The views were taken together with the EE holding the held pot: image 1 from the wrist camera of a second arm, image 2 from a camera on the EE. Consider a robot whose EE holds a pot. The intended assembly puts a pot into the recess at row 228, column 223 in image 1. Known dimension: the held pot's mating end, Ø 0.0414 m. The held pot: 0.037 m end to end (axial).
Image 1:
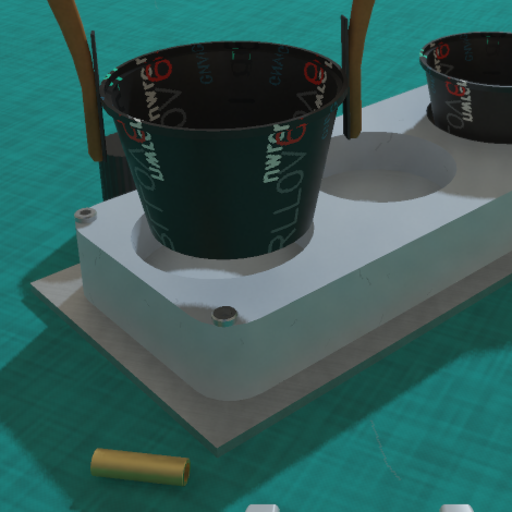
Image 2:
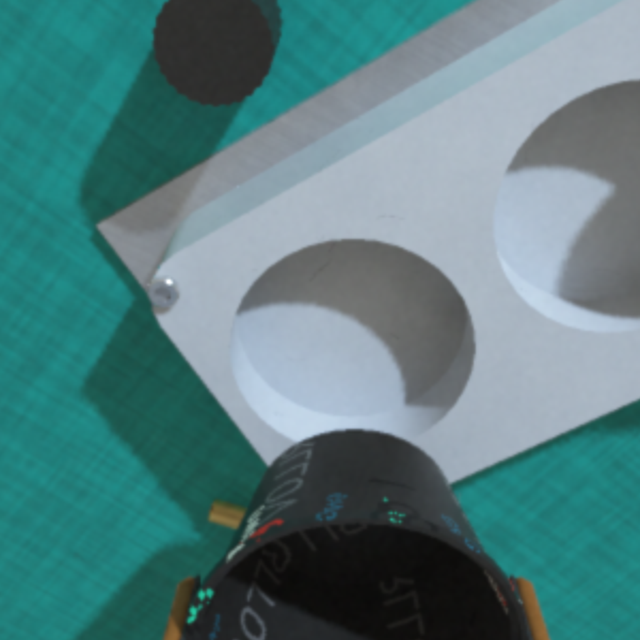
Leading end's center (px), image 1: (232, 216)
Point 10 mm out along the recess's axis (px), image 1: (221, 198)
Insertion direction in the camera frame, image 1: [-0.01, 0.92, 0.40]
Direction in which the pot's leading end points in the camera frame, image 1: [-0.01, 0.92, 0.40]
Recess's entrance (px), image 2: (352, 353)
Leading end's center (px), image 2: (353, 511)
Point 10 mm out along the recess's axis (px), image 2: (352, 377)
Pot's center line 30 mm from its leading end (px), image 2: (355, 620)
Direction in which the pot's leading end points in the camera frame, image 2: [0.00, -0.48, 0.88]
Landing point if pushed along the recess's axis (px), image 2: (352, 456)
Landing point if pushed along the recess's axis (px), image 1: (235, 279)
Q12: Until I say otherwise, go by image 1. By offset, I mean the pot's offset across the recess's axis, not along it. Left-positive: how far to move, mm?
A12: 2 mm
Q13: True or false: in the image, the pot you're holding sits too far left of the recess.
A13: False
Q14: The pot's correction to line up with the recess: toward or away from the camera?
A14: Away
